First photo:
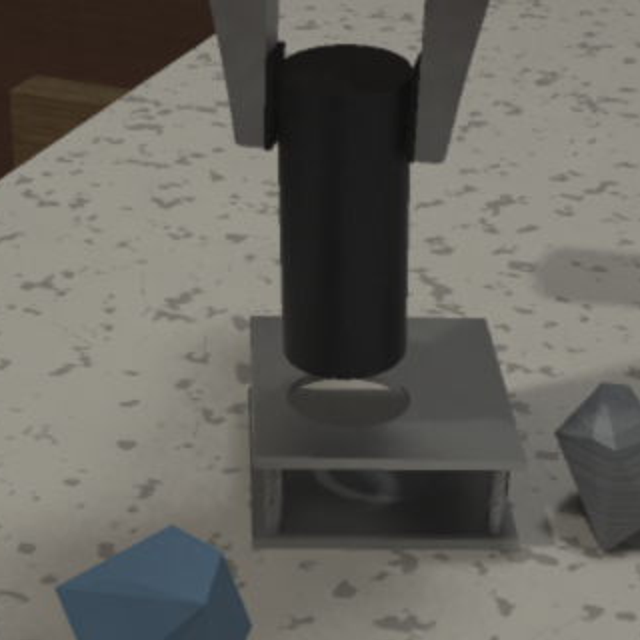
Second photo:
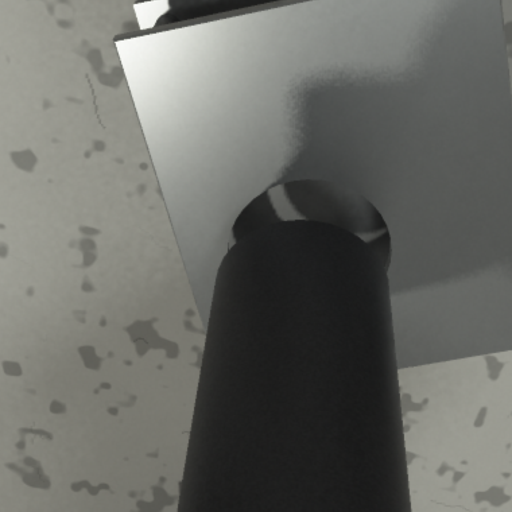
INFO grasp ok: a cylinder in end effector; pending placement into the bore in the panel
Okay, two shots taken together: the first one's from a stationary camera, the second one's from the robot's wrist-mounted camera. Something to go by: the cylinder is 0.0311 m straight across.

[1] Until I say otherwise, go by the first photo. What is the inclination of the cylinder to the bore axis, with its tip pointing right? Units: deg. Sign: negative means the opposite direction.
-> 2
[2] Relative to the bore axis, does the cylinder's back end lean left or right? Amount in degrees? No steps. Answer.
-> left, 2 deg
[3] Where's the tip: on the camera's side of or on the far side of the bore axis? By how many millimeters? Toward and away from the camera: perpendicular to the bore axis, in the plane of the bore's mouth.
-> far side, 0.5 mm
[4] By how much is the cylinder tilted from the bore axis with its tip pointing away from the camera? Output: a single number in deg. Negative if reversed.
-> 5
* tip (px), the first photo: (344, 346)
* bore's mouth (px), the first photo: (348, 397)
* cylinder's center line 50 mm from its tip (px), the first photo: (344, 164)
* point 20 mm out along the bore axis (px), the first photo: (351, 326)
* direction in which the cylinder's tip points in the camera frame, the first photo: [0.03, 0.82, 0.58]
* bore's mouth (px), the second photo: (309, 253)
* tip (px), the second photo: (301, 291)
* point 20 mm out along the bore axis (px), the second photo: (311, 312)
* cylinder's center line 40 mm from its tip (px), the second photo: (296, 469)
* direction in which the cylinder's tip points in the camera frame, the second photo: [0.03, -0.53, 0.84]
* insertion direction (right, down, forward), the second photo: [0.00, -0.46, 0.89]
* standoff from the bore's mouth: 13.9 mm
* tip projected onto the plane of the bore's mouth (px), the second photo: (301, 251)
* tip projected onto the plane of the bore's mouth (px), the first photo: (342, 396)
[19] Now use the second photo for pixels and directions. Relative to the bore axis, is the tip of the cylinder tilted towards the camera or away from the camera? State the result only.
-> towards
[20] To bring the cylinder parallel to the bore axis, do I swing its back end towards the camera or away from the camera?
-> towards
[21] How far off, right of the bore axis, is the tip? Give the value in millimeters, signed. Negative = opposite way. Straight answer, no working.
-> -1.6
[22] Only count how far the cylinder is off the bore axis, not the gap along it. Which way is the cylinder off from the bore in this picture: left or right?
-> left
